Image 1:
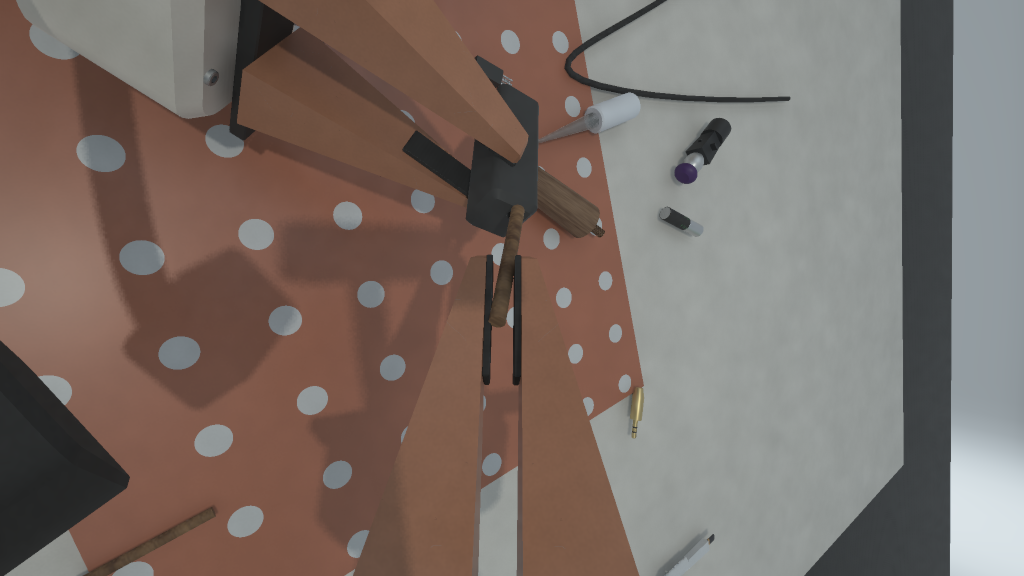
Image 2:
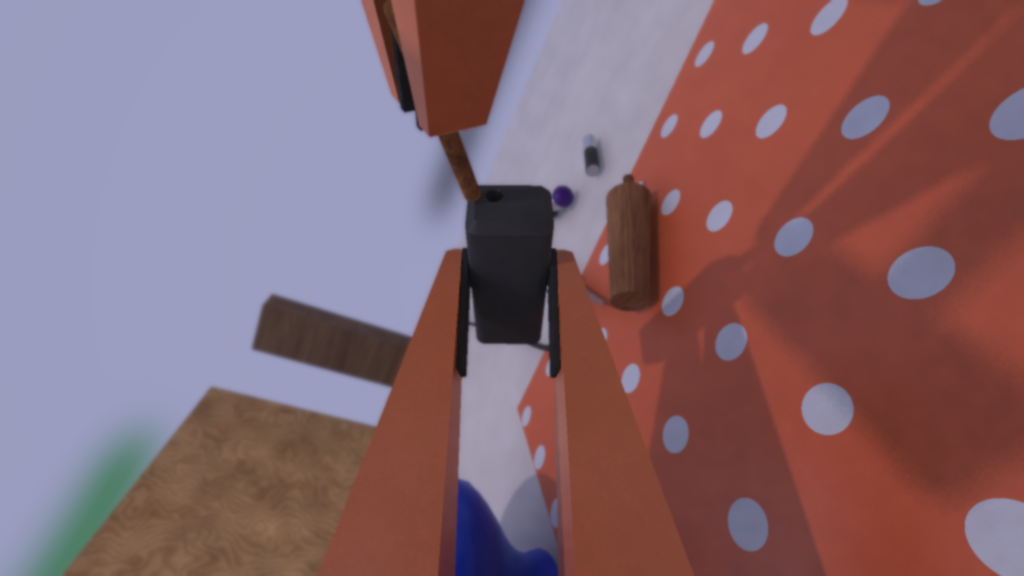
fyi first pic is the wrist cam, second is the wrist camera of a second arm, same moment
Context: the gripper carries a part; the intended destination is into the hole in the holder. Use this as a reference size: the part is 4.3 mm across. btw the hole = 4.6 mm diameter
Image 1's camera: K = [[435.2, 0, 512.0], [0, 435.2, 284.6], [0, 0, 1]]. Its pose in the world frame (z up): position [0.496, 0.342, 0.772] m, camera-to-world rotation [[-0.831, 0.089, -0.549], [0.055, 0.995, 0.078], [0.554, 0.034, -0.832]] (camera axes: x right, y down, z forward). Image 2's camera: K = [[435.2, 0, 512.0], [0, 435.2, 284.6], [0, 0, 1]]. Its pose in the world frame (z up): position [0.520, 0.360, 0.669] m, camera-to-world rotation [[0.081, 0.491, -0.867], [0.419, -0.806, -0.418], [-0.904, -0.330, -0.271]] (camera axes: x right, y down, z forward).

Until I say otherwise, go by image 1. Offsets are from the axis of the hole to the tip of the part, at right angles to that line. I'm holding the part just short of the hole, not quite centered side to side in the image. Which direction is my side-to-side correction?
Leftward.

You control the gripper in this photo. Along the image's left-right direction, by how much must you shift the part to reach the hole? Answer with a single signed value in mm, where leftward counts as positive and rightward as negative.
+1.4 mm

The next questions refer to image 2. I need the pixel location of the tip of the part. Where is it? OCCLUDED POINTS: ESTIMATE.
[472, 194]

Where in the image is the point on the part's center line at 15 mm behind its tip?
[455, 151]

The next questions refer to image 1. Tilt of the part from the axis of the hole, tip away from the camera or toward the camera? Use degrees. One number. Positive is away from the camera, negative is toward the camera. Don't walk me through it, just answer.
15

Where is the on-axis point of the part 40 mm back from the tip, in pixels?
[500, 302]

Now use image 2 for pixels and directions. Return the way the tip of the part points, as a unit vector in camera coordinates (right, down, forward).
[0.17, 0.43, 0.89]

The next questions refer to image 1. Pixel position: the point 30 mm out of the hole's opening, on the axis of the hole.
[509, 296]

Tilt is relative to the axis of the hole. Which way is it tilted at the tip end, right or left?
right

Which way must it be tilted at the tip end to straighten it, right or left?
left

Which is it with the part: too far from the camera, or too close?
Too close to the camera, 5.2 mm.

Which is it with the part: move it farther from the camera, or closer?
Move it farther from the camera, 5.2 mm.

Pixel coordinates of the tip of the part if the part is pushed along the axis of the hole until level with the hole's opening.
[518, 206]

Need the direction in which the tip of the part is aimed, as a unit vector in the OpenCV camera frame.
[0.12, -0.71, 0.69]

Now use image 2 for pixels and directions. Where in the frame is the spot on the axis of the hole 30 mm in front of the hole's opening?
[490, 75]

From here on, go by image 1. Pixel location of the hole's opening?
[513, 216]

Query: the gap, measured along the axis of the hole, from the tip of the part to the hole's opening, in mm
1.5 mm

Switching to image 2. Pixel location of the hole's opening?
[493, 195]

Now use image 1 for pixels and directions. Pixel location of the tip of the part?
[517, 210]

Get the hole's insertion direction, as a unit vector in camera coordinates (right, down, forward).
[0.04, -0.88, 0.48]

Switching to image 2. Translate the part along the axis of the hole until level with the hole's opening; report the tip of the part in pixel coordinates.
[472, 199]

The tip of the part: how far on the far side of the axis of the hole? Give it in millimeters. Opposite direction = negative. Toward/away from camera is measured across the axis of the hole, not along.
-1.2
